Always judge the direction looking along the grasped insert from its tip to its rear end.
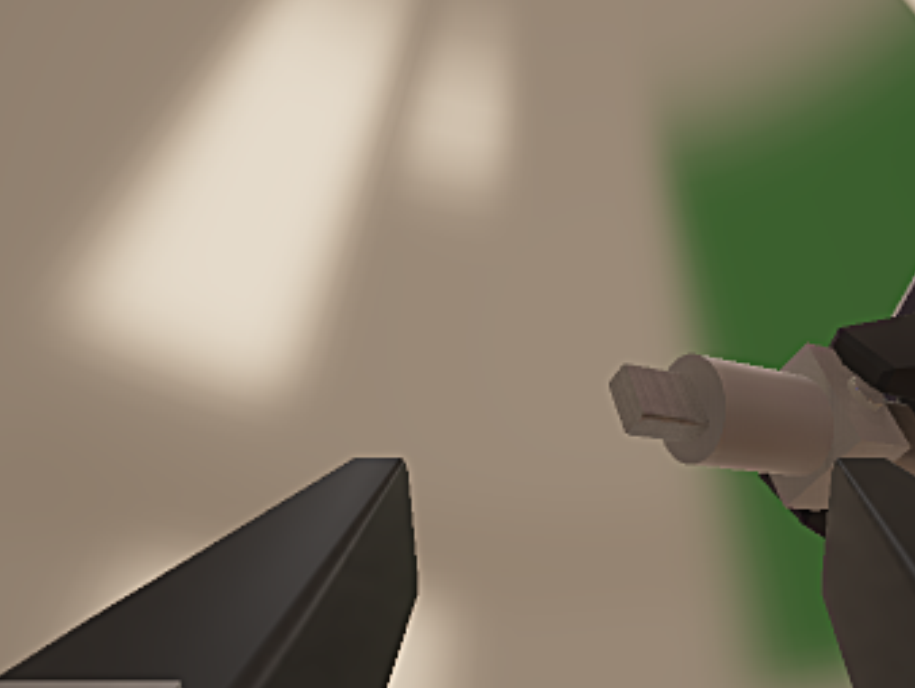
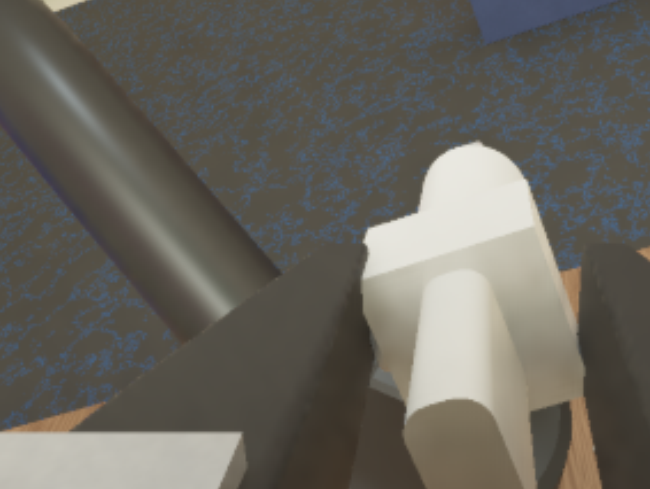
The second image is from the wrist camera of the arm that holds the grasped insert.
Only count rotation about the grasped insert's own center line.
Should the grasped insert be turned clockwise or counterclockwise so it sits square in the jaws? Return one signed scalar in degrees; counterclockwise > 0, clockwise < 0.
19.3
